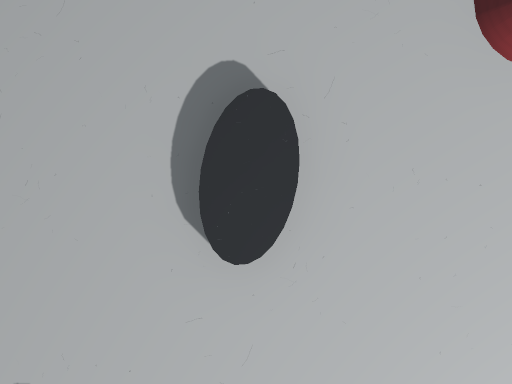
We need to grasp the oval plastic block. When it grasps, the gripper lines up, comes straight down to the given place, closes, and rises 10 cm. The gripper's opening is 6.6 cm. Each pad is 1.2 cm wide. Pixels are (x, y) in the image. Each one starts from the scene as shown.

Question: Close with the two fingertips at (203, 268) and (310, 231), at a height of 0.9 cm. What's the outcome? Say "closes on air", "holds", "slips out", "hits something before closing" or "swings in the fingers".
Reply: slips out

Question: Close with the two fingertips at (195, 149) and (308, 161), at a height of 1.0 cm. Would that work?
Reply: Yes

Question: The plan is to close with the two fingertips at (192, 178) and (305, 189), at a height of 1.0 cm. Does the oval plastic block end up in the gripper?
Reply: Yes

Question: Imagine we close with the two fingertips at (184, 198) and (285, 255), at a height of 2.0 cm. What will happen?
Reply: The fingers miss it, and close on air.

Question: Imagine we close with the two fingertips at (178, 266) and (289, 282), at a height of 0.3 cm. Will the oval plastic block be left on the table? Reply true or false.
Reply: true

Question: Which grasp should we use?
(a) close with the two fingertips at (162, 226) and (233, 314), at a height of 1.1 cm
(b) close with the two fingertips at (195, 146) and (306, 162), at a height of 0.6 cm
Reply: (b)

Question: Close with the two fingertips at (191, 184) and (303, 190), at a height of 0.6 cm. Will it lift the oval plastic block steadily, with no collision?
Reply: Yes.

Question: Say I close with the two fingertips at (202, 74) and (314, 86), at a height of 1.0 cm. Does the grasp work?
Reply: No

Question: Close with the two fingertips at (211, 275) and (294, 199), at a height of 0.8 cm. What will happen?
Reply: A finger hits the oval plastic block on the way in.

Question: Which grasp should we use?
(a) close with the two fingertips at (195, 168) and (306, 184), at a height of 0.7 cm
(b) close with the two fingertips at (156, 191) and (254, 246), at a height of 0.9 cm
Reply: (a)

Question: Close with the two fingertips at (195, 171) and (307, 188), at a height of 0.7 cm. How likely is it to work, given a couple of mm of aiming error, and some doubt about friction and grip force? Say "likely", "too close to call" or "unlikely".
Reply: likely
